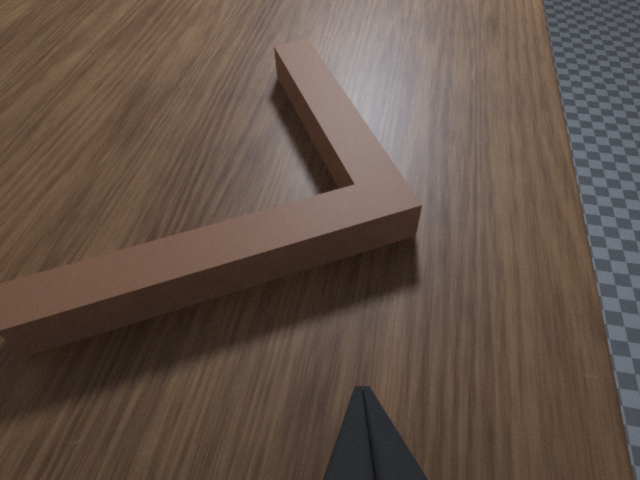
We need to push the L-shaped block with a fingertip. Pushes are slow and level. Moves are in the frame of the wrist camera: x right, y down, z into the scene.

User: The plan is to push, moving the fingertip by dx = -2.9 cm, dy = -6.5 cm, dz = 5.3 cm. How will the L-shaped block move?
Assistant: It slides along with almost no turn.

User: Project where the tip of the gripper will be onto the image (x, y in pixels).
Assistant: (286, 210)

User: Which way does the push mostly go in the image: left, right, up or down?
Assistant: up
